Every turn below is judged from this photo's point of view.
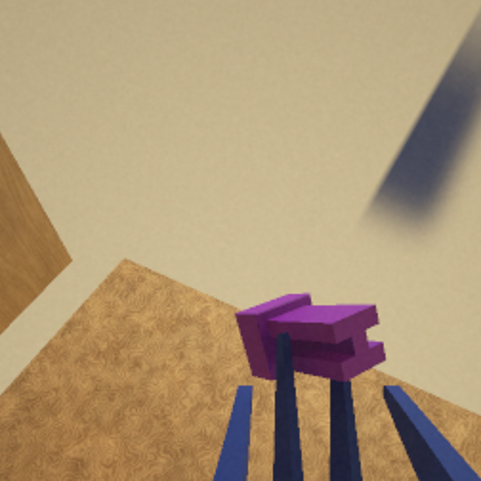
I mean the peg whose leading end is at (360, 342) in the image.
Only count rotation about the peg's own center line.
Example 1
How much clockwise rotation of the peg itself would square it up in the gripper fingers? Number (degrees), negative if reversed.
16
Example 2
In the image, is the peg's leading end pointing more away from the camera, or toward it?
Toward
